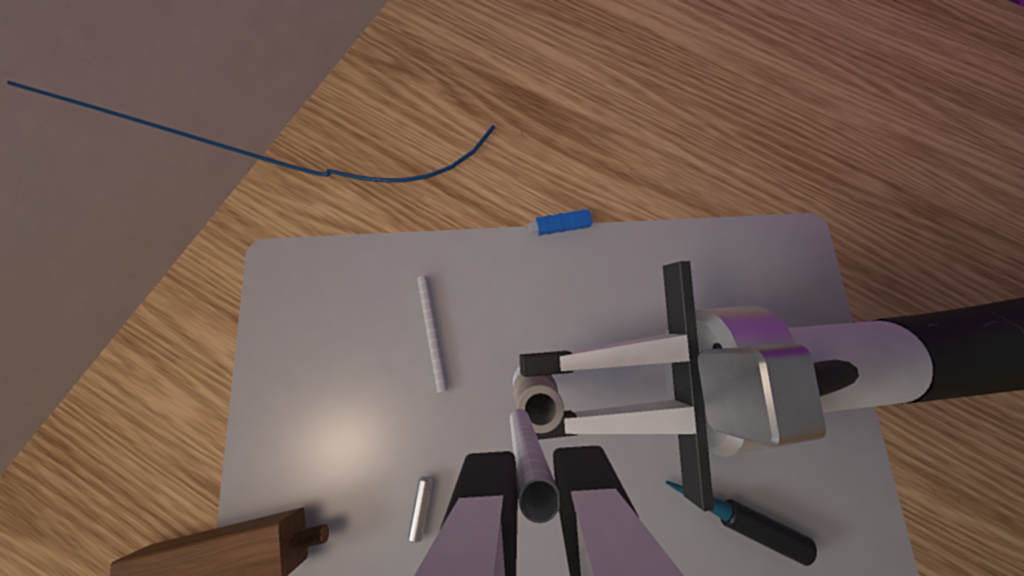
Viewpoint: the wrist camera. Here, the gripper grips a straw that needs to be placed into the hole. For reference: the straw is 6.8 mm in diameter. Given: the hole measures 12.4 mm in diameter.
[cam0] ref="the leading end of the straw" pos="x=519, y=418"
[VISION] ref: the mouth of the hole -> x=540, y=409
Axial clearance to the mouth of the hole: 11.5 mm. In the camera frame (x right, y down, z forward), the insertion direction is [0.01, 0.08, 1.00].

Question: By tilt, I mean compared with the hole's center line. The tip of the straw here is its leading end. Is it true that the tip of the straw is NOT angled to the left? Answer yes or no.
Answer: no

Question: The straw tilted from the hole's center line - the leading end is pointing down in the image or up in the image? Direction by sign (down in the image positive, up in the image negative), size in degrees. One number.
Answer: 5

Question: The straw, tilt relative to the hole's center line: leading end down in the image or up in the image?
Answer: Down

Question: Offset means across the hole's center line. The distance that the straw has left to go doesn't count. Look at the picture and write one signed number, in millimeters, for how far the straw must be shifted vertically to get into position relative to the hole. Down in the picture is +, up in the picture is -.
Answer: -0.7 mm

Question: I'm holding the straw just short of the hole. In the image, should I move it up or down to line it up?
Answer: up
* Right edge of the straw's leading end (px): x=528, y=418
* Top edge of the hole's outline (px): x=540, y=393
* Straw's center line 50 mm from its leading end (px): x=528, y=454
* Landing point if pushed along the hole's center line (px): x=519, y=411
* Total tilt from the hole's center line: 5°
